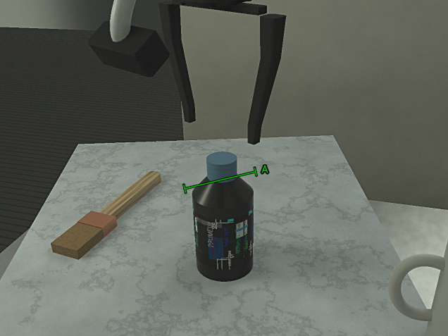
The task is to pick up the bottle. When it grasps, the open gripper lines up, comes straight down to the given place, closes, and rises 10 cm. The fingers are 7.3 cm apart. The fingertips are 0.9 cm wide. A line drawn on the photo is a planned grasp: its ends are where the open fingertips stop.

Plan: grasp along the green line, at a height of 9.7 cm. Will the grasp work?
Yes.
